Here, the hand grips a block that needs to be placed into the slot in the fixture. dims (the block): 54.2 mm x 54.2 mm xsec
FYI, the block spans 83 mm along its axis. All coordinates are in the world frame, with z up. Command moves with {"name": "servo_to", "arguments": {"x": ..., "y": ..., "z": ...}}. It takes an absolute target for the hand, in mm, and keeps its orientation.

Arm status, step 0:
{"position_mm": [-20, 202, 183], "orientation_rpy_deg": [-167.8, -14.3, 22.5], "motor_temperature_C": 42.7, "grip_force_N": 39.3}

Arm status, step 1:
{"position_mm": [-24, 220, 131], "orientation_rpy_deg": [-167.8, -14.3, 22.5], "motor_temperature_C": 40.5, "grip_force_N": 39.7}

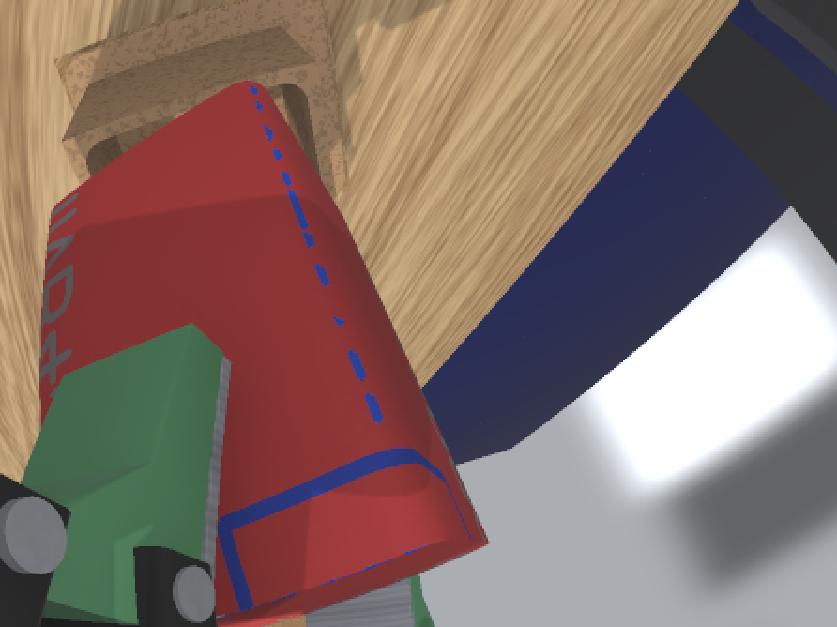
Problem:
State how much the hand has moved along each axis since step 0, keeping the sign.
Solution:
[-4, 18, -52]

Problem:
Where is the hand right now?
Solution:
[-24, 220, 131]

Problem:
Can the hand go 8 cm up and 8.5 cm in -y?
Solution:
{"name": "servo_to", "arguments": {"x": -24, "y": 135, "z": 211}}
